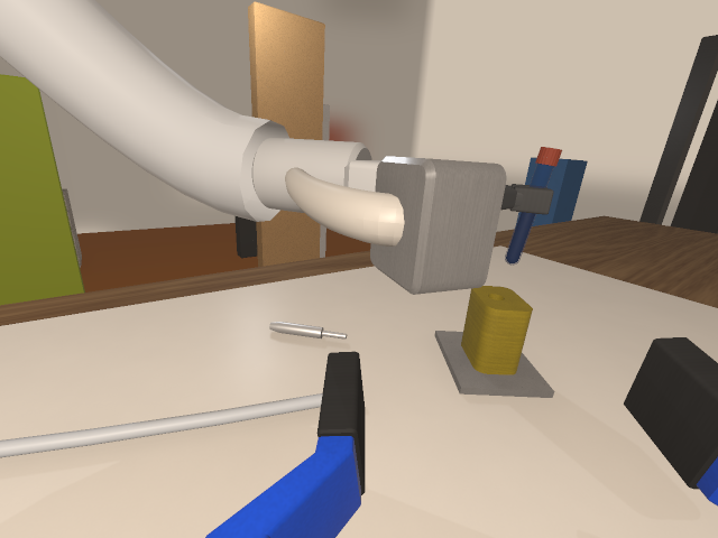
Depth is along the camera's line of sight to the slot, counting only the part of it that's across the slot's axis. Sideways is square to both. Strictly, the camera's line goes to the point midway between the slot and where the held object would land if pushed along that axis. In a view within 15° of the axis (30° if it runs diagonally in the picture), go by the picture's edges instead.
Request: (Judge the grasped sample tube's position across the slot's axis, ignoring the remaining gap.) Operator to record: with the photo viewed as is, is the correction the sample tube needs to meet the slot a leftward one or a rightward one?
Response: Leftward
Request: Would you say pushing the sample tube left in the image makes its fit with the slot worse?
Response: No
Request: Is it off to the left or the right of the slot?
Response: right
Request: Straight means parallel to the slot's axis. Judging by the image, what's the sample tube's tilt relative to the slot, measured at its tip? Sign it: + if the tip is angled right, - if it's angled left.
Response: -6°
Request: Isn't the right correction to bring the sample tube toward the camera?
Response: No
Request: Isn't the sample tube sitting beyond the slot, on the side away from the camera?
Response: No
